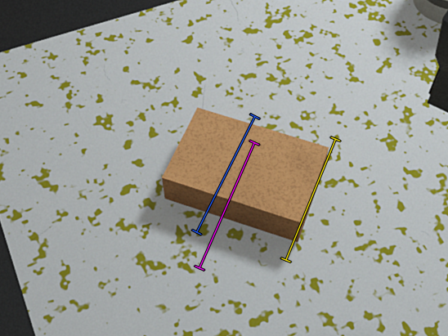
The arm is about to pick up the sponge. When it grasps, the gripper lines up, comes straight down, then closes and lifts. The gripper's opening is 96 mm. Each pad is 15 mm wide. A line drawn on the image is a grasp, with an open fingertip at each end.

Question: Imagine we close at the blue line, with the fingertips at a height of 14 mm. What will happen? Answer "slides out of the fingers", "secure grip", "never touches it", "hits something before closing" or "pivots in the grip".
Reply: secure grip
